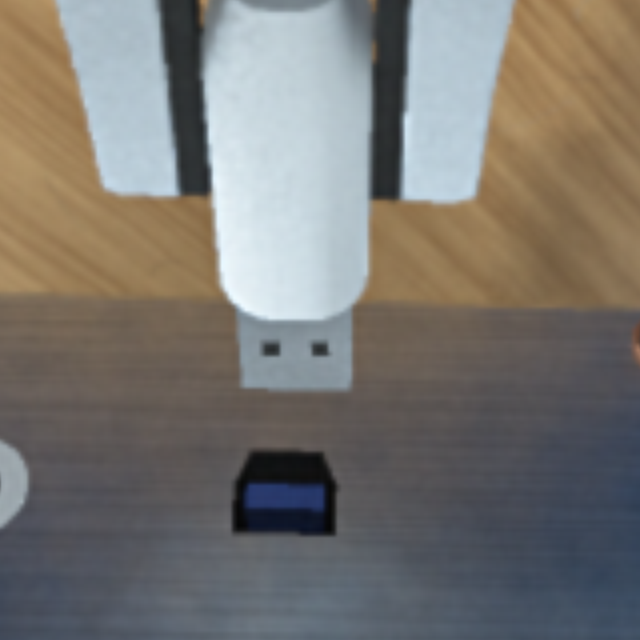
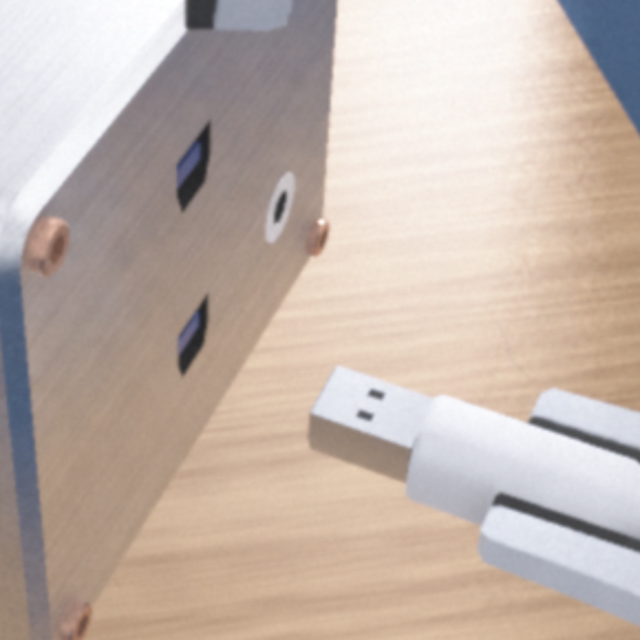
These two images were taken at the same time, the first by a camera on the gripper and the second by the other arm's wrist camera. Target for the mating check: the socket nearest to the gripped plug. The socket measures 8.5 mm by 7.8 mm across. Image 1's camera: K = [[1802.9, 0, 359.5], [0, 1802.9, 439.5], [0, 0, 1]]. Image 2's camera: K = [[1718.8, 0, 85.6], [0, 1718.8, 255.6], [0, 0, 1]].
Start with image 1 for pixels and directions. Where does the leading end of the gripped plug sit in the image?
(298, 350)
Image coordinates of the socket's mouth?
(285, 492)
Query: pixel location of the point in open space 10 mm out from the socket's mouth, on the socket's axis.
(282, 431)
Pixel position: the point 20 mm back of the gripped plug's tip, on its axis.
(292, 181)
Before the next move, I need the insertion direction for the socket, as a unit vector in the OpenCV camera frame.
[-0.01, 0.49, 0.87]
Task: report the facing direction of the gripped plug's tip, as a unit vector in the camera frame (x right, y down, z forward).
[-0.01, 0.51, 0.86]
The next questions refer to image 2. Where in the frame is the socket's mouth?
(193, 337)
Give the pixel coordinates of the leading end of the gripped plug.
(319, 410)
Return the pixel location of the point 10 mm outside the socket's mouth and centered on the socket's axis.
(273, 364)
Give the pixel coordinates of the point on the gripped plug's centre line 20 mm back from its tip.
(492, 470)
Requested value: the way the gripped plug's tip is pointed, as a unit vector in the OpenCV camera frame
[-0.89, -0.30, 0.35]
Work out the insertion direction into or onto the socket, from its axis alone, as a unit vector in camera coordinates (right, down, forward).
[-0.89, -0.28, 0.37]
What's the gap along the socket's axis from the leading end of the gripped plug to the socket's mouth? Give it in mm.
16.3 mm
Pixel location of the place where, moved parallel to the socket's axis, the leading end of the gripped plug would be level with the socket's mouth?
(188, 366)
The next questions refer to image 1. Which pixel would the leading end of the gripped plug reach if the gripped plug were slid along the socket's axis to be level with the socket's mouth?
(301, 455)
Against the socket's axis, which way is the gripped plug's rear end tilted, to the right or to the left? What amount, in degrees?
0°
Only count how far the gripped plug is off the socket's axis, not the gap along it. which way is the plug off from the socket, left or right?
right
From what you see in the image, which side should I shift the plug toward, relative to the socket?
The left
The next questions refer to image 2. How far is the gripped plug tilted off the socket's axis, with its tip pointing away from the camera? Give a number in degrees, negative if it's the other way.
-1
